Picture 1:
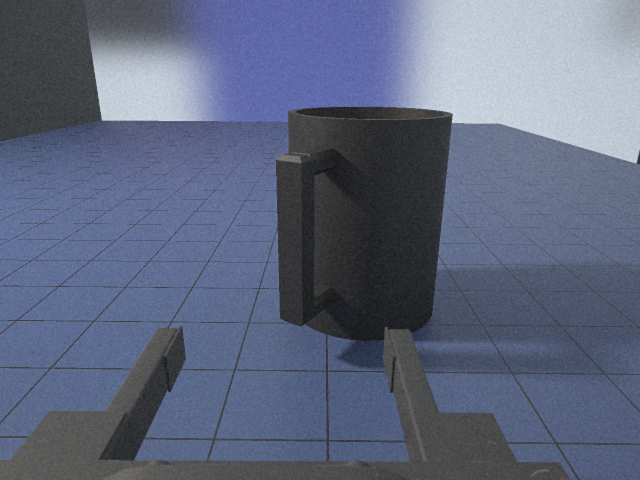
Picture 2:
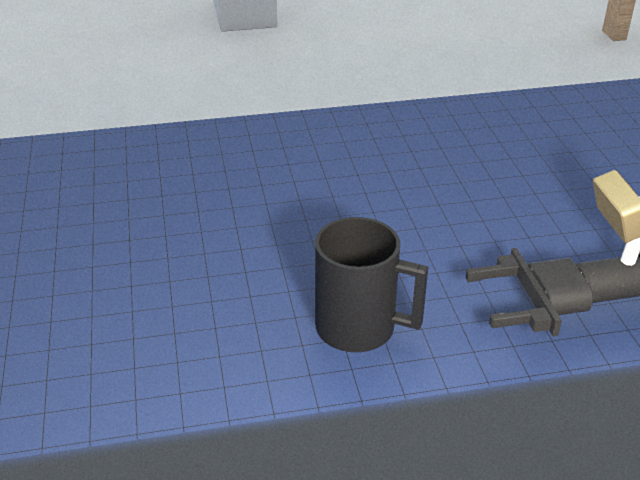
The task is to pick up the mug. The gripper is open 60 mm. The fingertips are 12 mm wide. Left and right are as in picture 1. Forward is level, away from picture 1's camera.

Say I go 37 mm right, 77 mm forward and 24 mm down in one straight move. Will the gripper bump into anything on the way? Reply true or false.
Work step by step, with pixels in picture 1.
Path of the gripper's tip: (284, 343) to (375, 296)
Height above the table: 45 mm to 21 mm
After 65 mm, a finger hits the mug at (287, 316).
Answer: true
